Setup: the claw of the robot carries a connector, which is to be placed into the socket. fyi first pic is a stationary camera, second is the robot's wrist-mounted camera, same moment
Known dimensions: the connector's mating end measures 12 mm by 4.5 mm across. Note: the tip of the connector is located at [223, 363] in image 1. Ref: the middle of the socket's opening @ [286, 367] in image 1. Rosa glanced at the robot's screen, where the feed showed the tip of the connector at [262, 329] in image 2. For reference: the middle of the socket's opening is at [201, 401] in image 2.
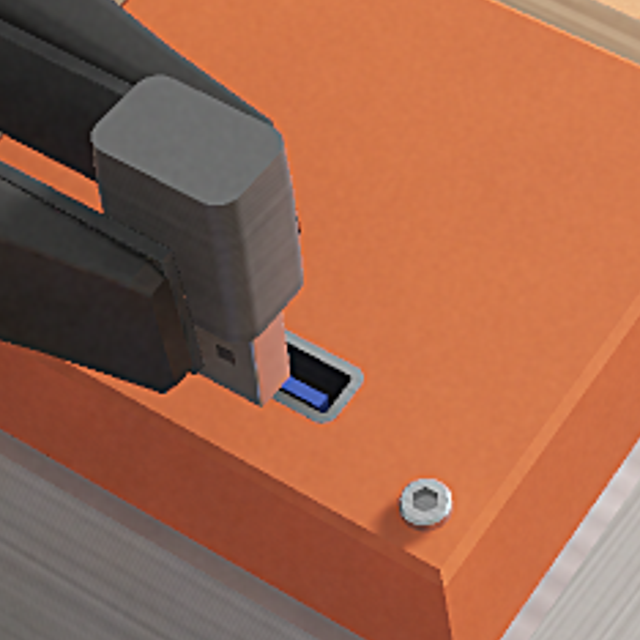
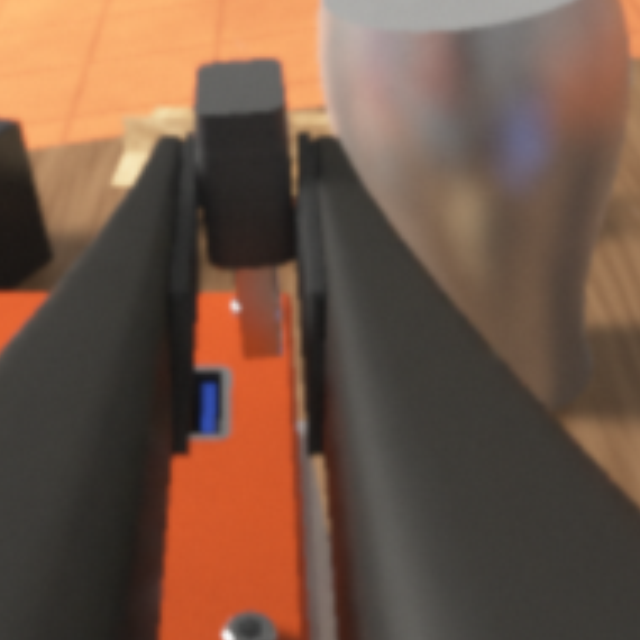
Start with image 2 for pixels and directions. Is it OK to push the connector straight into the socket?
No. Tilt the connector's rear end 5° to the right, pivoting on its tip. Shift the connector 7.0 mm to the left. Then slide it straight in.
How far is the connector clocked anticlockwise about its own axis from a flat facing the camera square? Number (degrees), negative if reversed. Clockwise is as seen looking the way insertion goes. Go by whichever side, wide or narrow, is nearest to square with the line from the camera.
-3
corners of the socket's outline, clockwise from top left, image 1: [248, 321], [354, 377], [324, 415], [219, 358]
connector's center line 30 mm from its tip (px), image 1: [187, 140]
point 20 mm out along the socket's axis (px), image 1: [257, 244]
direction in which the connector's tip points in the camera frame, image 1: [0.04, 0.67, 0.74]
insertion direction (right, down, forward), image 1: [0.08, 0.62, 0.78]
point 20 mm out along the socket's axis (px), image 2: [199, 248]
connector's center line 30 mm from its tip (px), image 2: [239, 86]
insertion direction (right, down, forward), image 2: [0.00, 0.94, 0.33]
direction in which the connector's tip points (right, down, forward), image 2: [0.09, 0.94, 0.33]
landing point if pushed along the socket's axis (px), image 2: [262, 403]
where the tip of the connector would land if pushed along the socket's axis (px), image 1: [238, 421]
